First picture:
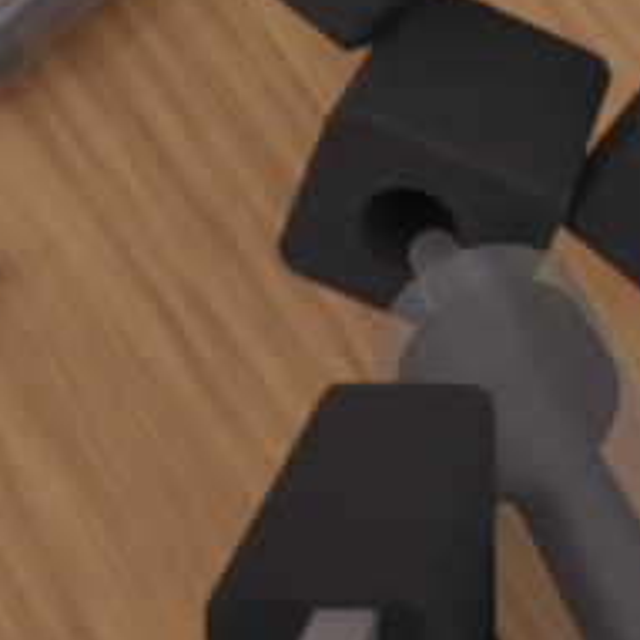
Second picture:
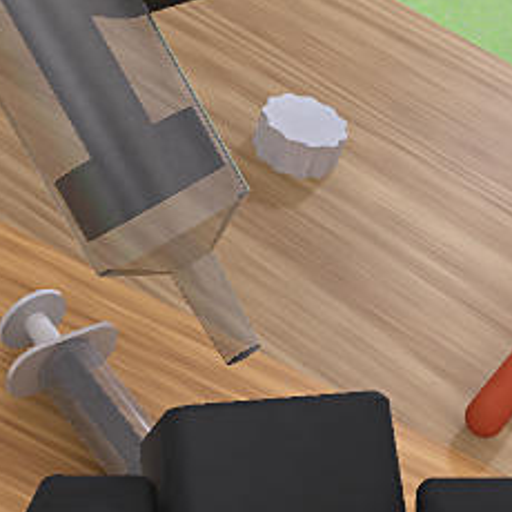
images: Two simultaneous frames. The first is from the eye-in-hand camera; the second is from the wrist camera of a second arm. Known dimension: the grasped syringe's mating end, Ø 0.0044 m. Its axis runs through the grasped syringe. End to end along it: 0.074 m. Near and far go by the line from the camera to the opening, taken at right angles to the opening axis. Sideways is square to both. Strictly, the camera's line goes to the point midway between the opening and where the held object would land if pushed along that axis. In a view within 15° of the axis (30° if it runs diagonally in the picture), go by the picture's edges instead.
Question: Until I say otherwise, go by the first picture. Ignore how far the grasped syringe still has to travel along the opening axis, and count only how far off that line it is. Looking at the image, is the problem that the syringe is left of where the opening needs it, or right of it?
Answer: It's right of it.
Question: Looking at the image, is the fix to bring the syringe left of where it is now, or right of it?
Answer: The fix is to bring it left.
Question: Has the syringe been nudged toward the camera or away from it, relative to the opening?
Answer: Toward it
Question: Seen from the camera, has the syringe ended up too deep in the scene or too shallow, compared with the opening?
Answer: Too shallow
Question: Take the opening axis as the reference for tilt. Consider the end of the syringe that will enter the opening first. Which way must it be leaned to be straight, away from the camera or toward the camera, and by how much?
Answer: Toward the camera, 17°
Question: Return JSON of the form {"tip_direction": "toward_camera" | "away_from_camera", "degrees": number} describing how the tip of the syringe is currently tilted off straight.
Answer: {"tip_direction": "away_from_camera", "degrees": 17}
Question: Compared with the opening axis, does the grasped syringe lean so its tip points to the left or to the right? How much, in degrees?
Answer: Left, 28°
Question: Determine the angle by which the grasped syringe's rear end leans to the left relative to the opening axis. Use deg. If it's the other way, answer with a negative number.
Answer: -28
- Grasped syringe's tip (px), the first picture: [431, 249]
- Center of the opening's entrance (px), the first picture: [409, 231]
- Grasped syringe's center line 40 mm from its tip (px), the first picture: [627, 606]
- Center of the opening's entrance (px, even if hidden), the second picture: [265, 414]
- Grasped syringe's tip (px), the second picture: [243, 354]
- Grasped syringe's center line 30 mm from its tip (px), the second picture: [77, 62]
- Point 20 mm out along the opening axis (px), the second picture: [242, 209]
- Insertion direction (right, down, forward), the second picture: [0.12, 0.93, -0.35]
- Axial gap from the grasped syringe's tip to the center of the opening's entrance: 4.9 mm
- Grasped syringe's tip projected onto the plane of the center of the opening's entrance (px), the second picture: [249, 410]
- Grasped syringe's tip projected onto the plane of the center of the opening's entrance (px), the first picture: [447, 213]
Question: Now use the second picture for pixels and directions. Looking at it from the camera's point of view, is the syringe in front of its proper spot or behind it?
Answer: front
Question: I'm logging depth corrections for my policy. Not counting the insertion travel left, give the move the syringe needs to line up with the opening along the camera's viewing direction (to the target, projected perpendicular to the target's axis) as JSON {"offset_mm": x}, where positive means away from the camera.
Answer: {"offset_mm": 3.6}
